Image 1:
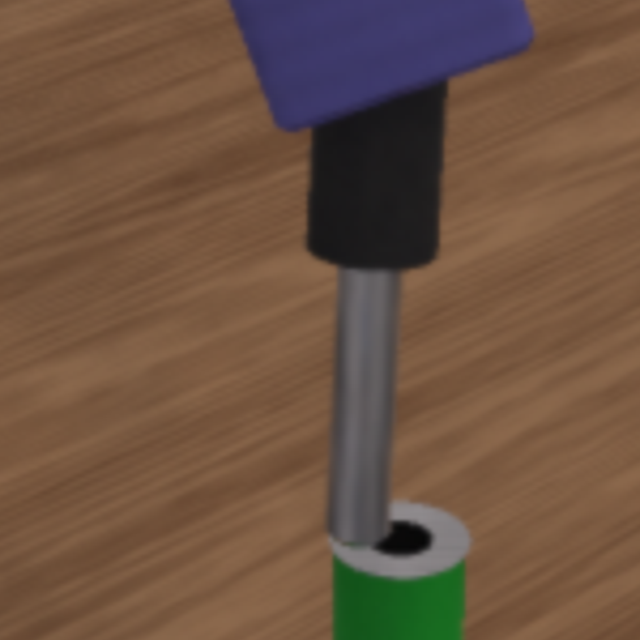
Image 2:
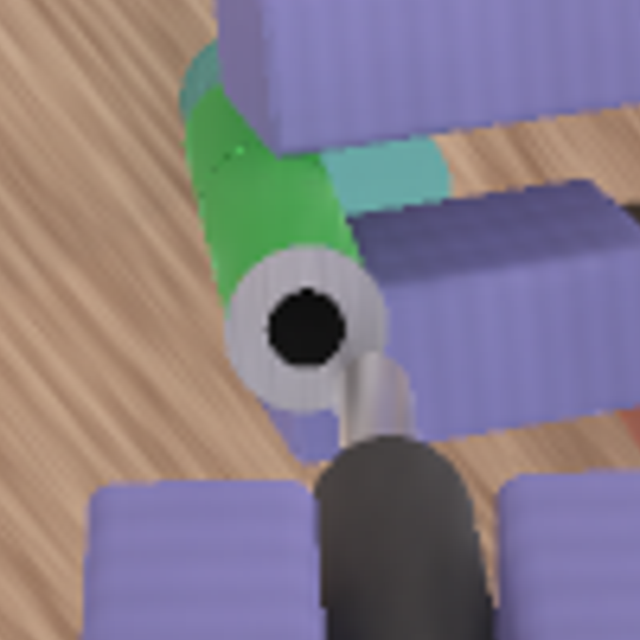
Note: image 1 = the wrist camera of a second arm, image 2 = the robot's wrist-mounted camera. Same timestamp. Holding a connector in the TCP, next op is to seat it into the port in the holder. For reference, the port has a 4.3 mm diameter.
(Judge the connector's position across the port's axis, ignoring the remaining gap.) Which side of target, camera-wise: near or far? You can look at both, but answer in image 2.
Far.
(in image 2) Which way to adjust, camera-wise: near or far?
Near.
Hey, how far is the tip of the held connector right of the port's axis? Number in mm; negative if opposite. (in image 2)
2.3
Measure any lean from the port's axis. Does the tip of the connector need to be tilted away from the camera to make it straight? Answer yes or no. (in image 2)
no
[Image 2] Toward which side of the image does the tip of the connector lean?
Right
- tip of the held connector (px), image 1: [356, 537]
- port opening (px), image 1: [399, 539]
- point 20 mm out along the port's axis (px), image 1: [402, 236]
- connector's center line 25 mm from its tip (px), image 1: [377, 135]
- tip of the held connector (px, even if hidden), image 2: [372, 388]
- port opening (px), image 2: [306, 328]
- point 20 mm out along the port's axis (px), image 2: [355, 485]
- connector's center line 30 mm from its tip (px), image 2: [405, 630]
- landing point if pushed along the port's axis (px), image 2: [367, 374]
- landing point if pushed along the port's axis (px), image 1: [356, 566]
